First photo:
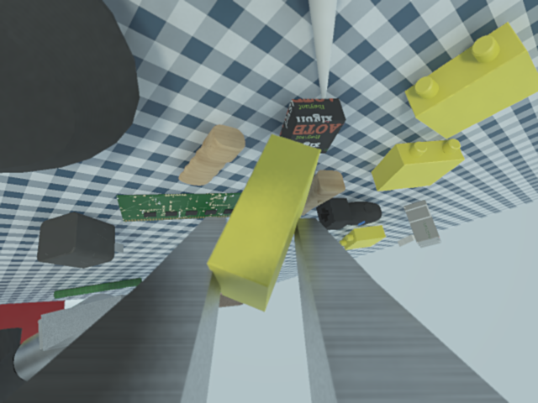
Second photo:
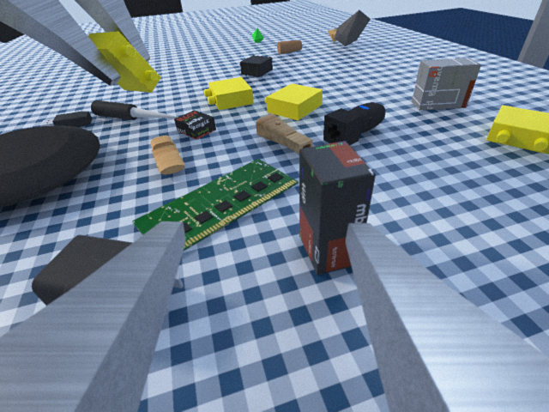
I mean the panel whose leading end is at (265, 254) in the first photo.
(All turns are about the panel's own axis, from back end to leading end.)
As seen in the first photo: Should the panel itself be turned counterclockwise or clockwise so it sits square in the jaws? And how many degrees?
counterclockwise, 21.3°
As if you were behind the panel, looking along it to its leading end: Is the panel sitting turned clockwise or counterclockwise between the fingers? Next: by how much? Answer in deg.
clockwise, 21.3°
